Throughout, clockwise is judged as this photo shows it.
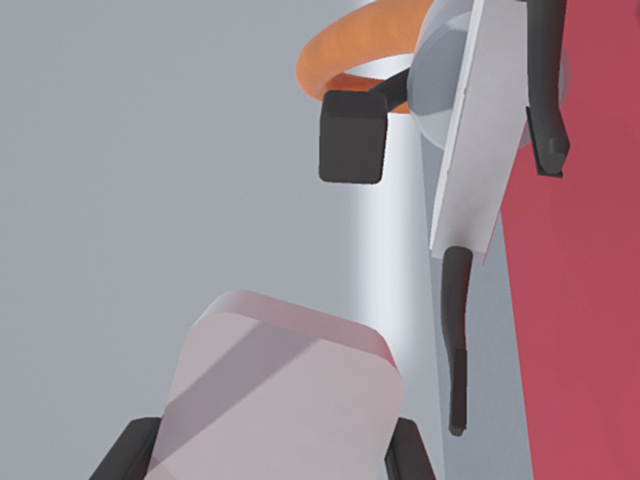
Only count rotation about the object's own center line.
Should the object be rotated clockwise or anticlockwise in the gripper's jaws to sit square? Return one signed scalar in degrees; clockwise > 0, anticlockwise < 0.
-17
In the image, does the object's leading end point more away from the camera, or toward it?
Away
